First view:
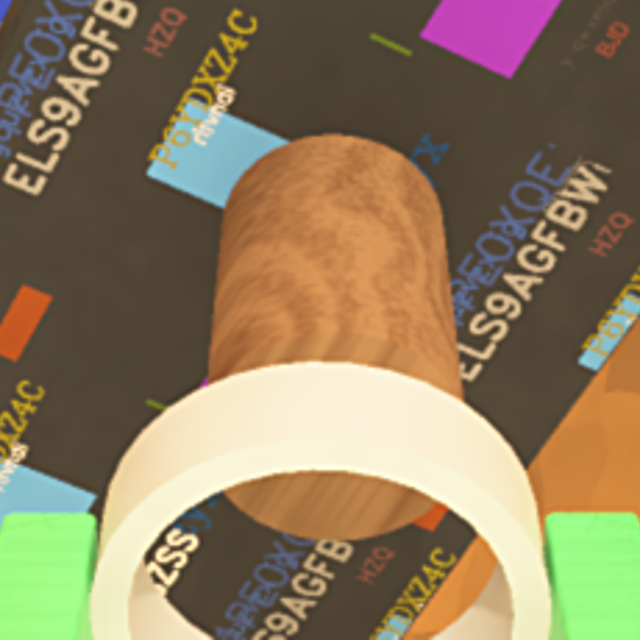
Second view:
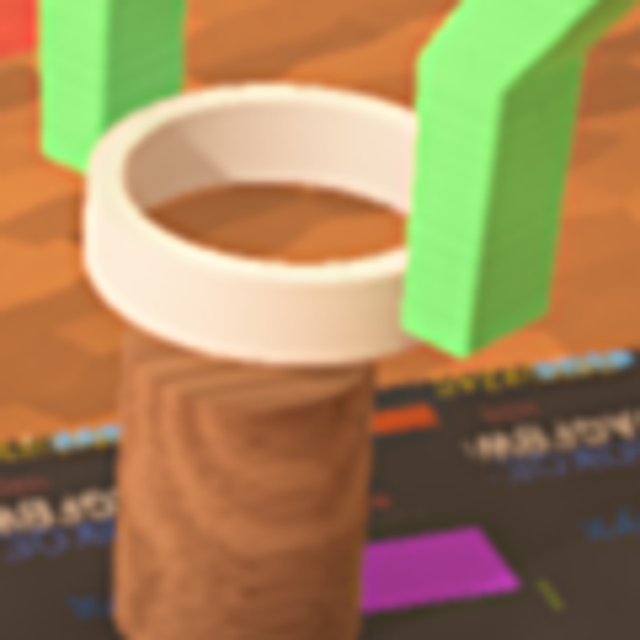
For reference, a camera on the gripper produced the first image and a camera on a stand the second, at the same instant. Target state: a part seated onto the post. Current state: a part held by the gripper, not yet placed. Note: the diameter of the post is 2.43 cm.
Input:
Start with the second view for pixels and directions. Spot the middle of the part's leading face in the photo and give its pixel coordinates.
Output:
[283, 262]

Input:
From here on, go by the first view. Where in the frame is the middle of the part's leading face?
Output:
[320, 533]

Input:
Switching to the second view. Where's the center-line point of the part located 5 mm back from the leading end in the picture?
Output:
[286, 216]

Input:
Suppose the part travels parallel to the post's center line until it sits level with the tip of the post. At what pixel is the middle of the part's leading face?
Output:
[280, 335]

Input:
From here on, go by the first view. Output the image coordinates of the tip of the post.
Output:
[335, 439]

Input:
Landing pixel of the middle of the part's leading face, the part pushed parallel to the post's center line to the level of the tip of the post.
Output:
[320, 463]

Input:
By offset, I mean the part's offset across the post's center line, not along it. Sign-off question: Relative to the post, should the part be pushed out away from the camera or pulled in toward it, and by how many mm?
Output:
In toward the camera, 2.8 mm

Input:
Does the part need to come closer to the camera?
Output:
Yes.

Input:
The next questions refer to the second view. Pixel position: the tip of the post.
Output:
[249, 340]

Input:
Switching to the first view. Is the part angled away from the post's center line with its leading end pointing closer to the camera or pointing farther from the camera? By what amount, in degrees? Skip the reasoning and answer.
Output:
0.0°

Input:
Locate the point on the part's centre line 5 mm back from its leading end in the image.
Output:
[320, 580]

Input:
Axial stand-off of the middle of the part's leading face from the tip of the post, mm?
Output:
8.2 mm

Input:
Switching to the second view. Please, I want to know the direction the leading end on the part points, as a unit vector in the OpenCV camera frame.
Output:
[0.02, 0.90, 0.44]

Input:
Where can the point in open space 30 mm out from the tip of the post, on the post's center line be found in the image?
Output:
[263, 65]

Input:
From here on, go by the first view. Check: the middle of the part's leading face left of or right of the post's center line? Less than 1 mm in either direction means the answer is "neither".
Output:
Left

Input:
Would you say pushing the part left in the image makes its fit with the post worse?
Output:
Yes

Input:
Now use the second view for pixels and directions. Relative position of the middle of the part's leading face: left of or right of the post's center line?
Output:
Right
